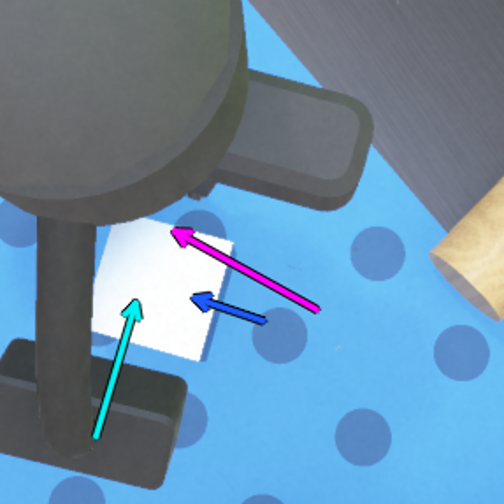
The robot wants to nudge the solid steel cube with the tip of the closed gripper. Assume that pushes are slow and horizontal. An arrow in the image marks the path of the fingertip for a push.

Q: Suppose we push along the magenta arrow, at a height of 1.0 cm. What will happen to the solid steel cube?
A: It slides, and turns counterclockwise by about 50° (seen from above).
